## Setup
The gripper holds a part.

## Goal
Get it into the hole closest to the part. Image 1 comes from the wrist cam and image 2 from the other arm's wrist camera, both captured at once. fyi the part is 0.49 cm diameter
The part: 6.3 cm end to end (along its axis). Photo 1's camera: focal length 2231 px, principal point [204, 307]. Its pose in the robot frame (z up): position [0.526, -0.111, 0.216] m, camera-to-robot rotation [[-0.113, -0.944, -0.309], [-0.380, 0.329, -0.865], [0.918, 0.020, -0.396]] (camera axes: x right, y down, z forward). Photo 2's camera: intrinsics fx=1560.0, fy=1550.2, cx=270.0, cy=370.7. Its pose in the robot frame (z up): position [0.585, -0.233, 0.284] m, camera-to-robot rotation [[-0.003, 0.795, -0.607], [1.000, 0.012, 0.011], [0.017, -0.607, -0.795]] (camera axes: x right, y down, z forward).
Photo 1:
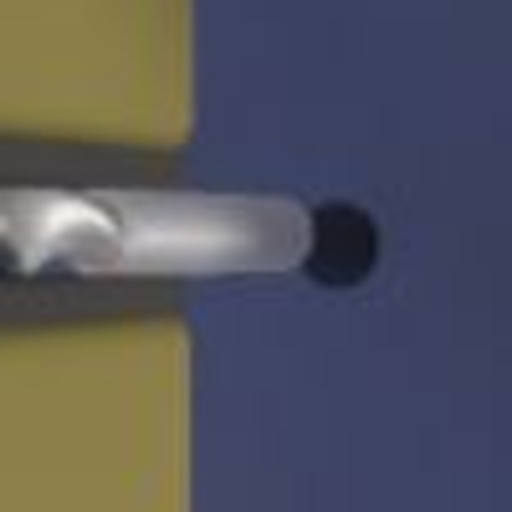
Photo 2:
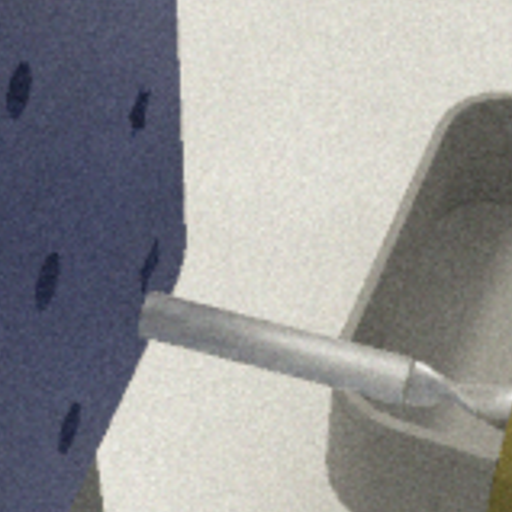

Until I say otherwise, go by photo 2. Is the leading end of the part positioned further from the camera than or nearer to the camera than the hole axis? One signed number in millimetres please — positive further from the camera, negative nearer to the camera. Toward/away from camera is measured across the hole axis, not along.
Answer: 0
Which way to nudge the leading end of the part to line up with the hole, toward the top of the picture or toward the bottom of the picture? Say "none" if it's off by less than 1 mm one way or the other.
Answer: none
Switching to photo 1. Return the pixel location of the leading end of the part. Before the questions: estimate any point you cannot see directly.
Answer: [281, 234]
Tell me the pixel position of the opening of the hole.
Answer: [337, 245]
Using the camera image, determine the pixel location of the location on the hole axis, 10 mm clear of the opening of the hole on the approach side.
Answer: [286, 245]
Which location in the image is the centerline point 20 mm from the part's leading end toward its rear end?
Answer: [157, 232]
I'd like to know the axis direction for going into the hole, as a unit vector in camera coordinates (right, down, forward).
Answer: [0.40, -0.03, 0.92]
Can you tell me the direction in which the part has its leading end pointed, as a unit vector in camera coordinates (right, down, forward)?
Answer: [0.40, -0.03, 0.92]
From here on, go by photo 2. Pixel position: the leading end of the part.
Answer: [142, 312]
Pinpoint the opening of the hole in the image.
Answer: [47, 281]
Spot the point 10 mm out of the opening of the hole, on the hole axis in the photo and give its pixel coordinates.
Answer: [137, 305]
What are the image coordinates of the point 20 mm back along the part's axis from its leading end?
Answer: [329, 361]
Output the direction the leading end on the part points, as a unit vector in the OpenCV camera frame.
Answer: [-0.95, -0.25, 0.17]
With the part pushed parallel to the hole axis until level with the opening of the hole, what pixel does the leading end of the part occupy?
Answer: [44, 287]
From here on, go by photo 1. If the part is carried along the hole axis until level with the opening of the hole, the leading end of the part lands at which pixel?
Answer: [336, 234]
